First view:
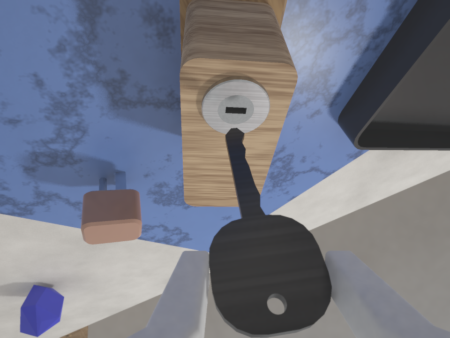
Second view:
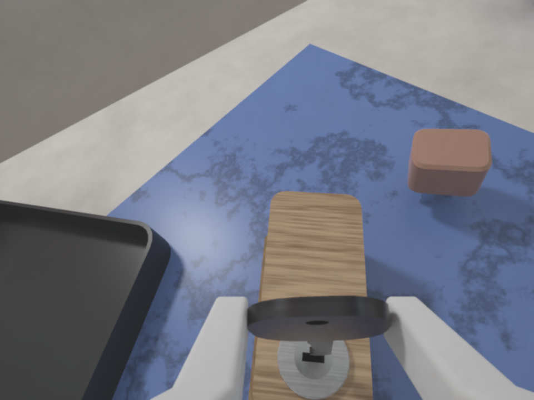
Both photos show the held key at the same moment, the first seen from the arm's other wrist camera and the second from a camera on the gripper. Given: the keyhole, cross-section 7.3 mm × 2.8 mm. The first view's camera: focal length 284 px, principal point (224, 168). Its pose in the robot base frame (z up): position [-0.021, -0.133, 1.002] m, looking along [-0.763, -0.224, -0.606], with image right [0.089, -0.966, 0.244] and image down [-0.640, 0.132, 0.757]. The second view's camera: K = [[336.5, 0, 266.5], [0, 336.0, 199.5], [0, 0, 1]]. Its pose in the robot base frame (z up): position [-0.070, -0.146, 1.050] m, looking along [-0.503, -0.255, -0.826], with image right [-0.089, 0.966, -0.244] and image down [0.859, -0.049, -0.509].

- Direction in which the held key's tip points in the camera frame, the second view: [0.14, 0.51, 0.85]
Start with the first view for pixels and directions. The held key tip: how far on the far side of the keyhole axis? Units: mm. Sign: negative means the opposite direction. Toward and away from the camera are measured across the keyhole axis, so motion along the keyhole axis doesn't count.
0.6
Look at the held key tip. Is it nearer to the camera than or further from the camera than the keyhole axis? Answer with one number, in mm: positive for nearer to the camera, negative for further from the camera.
-0.6
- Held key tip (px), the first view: (233, 130)
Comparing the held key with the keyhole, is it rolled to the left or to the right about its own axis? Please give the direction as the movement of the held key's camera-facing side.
Left
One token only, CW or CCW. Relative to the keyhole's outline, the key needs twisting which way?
CW
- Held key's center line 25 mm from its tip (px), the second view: (318, 339)
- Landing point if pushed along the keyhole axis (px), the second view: (317, 355)
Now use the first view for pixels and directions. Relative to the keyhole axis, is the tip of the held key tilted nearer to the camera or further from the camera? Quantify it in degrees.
0.8° nearer
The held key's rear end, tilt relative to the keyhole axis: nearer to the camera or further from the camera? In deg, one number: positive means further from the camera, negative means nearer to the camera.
0.8
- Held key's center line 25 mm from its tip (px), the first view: (248, 192)
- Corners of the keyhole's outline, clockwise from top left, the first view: (225, 106), (246, 107), (245, 113), (225, 113)
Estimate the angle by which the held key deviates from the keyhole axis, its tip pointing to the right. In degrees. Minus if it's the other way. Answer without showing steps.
-5.6
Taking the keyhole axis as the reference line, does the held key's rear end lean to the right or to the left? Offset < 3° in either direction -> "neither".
Right
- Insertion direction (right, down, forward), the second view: [0.05, 0.51, 0.86]
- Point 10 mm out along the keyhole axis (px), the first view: (238, 129)
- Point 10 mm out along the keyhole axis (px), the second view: (315, 354)
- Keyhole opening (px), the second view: (313, 357)
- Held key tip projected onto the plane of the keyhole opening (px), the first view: (232, 112)
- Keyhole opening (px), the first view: (235, 110)
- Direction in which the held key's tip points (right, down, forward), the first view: [-0.14, -0.76, 0.63]
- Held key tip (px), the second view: (319, 351)
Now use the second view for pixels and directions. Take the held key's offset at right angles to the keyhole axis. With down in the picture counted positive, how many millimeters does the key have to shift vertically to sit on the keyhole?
0.7 mm
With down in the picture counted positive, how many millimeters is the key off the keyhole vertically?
-0.7 mm
